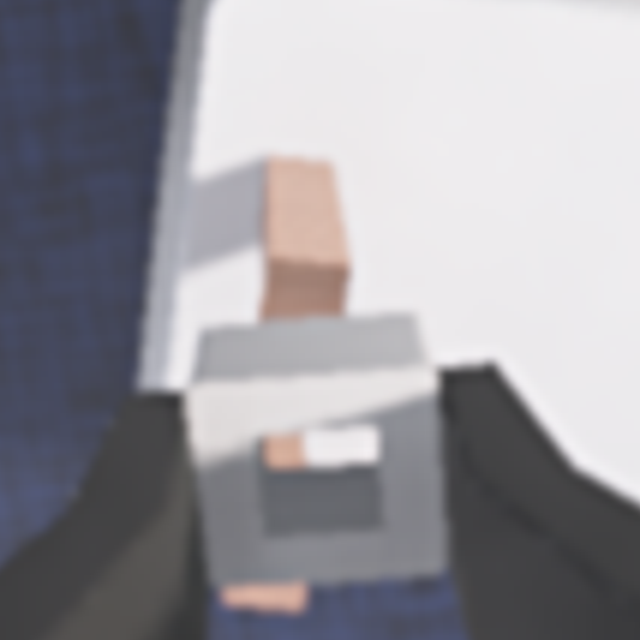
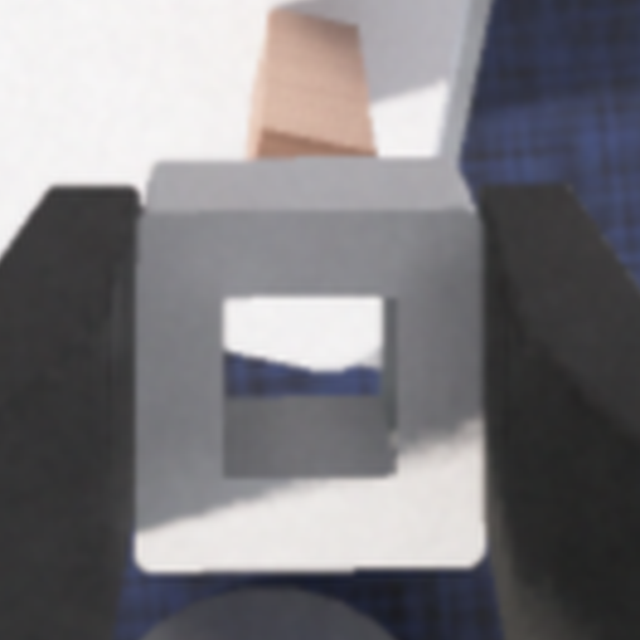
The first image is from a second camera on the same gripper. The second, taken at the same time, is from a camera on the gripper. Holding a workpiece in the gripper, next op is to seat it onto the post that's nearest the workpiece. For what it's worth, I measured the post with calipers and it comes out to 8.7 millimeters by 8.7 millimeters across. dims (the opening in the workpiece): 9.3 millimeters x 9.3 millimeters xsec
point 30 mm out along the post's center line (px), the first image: x=314, y=423
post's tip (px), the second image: x=307, y=199
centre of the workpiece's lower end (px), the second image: x=303, y=315
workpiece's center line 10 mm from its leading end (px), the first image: x=319, y=472
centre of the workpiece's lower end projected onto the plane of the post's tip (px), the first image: x=310, y=309
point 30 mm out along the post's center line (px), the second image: x=310, y=355
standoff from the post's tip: 26.5 mm
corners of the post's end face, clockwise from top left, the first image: x=267, y=256, x=353, y=265, x=342, y=344, x=257, y=335
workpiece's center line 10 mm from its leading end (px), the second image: x=308, y=375
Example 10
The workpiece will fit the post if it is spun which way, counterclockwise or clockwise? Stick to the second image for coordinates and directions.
clockwise
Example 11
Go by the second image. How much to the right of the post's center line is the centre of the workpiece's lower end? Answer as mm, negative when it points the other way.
-0.4
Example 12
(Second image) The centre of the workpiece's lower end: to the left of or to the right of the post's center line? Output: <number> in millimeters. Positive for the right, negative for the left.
-0.4
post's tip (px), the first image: x=305, y=300
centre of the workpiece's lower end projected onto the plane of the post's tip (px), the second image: x=301, y=185
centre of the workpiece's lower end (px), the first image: x=318, y=416
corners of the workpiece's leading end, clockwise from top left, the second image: x=148, y=157, x=457, y=154, x=459, y=474, x=146, y=479
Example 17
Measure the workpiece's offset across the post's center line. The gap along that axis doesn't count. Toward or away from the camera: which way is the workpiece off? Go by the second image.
Toward the camera
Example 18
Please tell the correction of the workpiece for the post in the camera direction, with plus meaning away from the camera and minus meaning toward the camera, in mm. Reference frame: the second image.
+1.0 mm
